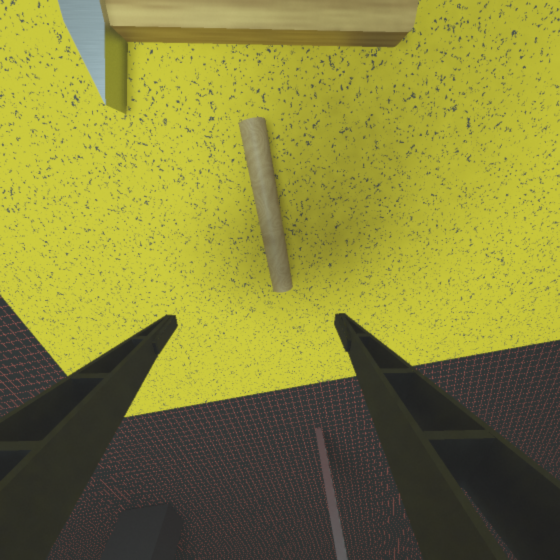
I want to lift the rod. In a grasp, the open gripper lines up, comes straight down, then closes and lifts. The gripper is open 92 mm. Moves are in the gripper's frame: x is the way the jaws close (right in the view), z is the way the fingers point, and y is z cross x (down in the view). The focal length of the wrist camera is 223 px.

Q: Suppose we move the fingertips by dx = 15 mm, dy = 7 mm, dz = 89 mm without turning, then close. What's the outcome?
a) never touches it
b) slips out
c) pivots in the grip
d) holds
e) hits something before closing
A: d
